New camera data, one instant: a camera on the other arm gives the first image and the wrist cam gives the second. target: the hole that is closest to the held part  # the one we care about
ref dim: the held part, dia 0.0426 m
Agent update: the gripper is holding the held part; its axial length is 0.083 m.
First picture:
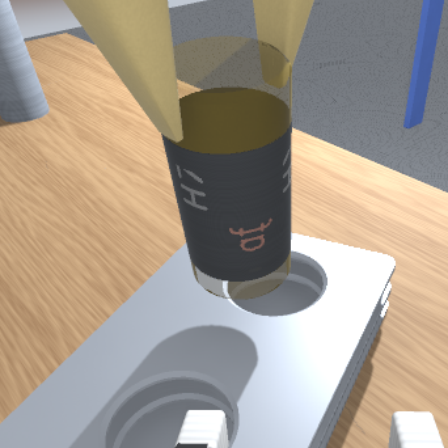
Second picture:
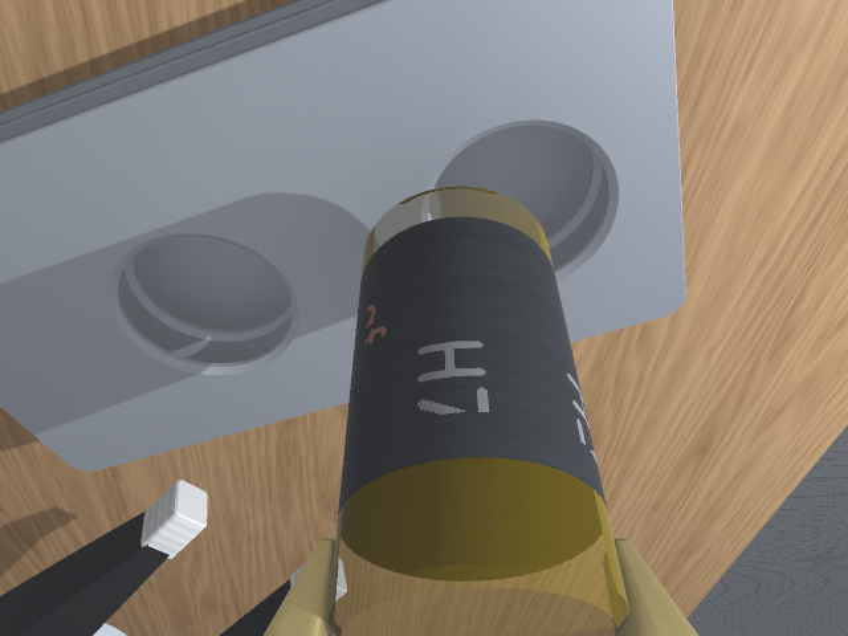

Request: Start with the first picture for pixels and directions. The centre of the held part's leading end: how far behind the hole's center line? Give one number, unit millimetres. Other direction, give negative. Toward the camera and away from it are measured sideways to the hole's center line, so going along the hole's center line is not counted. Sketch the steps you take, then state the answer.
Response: The first picture: leading end at (242, 266), hole at (275, 280)
The second picture: leading end at (455, 258), hole at (519, 215)
Let g be the gap along the axis, d the offset away from the first picture's camera, and s the offset to the right in the first picture
s ≈ -14.5 mm
In the first picture it looks 6.8 mm out along the axis: 0.78 g + 0.63 d + 0.03 s = 6.8
In the second picture it looks -17.2 mm across the axis (right is positive): 0.9 d + 0.43 s = -17.2
Solving: g = 19.1 mm, d = -12.2 mm
So: -12.2

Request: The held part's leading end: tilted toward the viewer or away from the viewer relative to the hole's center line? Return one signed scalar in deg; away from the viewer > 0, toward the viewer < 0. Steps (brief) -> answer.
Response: Leading end at (242, 266)
50 mm back along its center line: (231, 162)
If it were straight, that would be at (229, 154)
The difference has a component of 7.2 px toward the viewer
At about 1.26 px/mm, that's 7.2 / 1.26 = 5.7 mm
Its tail end leans asin(5.7 / 50) = 7° that way, so its leading end points away from the viewer
So: +7

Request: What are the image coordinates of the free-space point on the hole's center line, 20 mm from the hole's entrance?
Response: (273, 246)

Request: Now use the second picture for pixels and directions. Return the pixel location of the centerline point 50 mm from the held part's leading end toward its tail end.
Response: (466, 442)

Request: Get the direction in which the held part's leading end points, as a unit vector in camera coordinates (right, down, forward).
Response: [0.00, -0.72, 0.70]

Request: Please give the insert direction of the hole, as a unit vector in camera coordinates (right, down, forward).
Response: [-0.07, -0.65, 0.76]

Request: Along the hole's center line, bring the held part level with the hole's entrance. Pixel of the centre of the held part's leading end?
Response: (447, 215)

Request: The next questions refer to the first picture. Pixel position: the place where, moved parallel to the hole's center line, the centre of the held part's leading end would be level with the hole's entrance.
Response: (246, 299)
